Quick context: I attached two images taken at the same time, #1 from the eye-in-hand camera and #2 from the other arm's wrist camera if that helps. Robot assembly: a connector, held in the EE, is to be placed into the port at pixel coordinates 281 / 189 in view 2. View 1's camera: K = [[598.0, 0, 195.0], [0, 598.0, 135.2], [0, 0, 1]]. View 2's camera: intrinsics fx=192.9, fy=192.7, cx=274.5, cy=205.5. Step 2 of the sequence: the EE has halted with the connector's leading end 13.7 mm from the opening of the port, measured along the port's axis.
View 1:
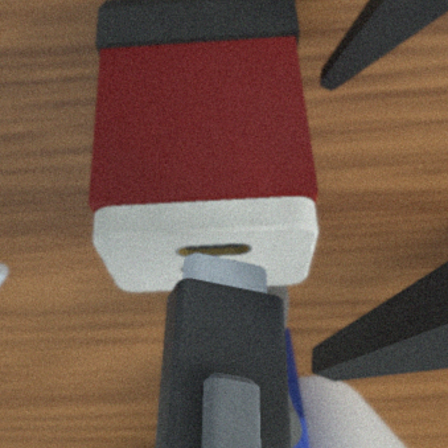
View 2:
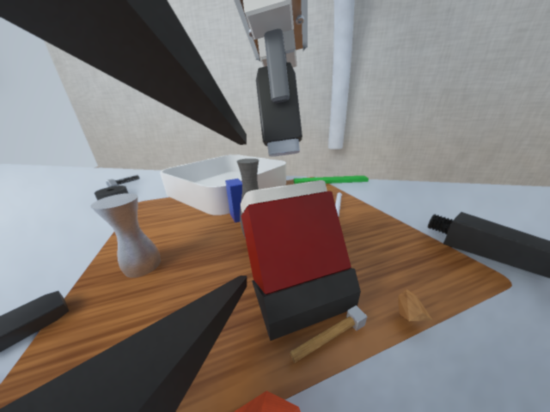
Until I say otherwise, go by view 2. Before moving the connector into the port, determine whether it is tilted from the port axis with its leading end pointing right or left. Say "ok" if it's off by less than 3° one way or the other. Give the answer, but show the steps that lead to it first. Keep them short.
Leading end at (284, 154)
20 mm back along its center line: (280, 117)
If it were straight, that would be at (276, 120)
The difference has a component of 4.1 px right
At about 1.83 px/mm, that's 4.1 / 1.83 = 2.2 mm
Its back end leans asin(2.2 / 20) = 6° that way, so its leading end points left
=> Left
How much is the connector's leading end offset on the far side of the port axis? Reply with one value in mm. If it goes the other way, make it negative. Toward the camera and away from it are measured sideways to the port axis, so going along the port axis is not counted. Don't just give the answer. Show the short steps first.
View 2: leading end at (284, 154), port at (281, 189)
View 1: leading end at (225, 266), port at (213, 250)
Let g be the gap along the axis, d the offset away from view 2's camera, and s the offset to the right in view 2
s ≈ 6.6 mm
In view 2 it looks 18.6 mm out along the axis: 0.98 g - 0.2 d + 0.01 s = 18.6
In view 1 it looks 3.2 mm out along the axis: 0.93 g + 0.34 d - 0.12 s = 3.2
Solving: g = 13.7 mm, d = -25.7 mm
=> -25.7
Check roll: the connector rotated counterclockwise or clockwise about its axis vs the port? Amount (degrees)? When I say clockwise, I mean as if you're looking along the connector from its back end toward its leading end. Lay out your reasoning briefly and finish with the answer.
Across its leading end, its midline runs from (268, 156) to (299, 151)
Matched to the port, that would run from (269, 154) to (298, 153)
So it's rolled about 22° clockwise
=> Clockwise, 22°
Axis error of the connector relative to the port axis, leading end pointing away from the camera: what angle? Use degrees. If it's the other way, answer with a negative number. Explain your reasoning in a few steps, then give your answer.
Leading end at (284, 154)
20 mm back along its center line: (280, 117)
If it were straight, that would be at (276, 120)
The difference has a component of 2.6 px toward the camera
At about 1.01 px/mm, that's 2.6 / 1.01 = 2.6 mm
Its back end leans asin(2.6 / 20) = 7° that way, so its leading end points away from the camera
=> +7
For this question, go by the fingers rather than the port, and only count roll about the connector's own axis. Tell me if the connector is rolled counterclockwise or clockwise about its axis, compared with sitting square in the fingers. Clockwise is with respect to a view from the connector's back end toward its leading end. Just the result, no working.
Counterclockwise
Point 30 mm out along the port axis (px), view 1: (219, 378)
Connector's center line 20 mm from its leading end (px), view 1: (224, 366)
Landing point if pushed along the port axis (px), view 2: (289, 178)
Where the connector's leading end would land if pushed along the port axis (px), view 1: (222, 203)
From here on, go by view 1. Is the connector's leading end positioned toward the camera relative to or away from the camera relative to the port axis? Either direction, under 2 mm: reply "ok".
Toward
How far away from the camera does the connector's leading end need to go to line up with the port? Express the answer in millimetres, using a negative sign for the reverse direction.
+26.3
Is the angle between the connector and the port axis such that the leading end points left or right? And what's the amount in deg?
Right, 3°
